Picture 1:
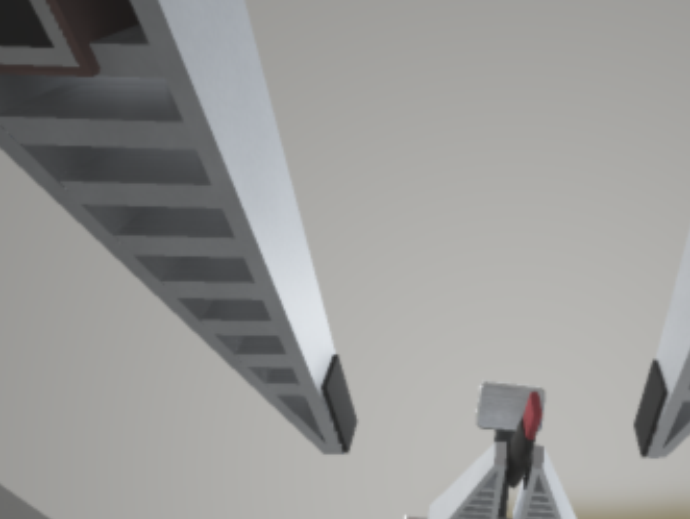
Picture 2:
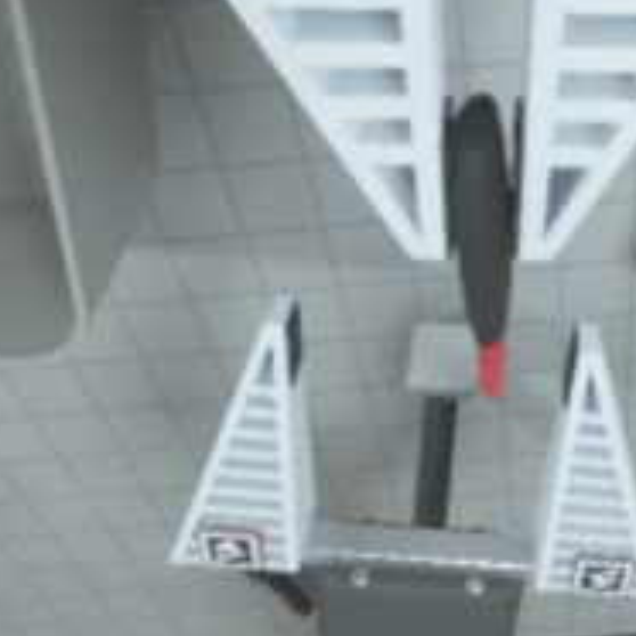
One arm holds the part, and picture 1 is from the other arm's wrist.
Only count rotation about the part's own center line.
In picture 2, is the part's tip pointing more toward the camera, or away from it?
Away

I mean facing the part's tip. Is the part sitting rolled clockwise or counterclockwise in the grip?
Counterclockwise
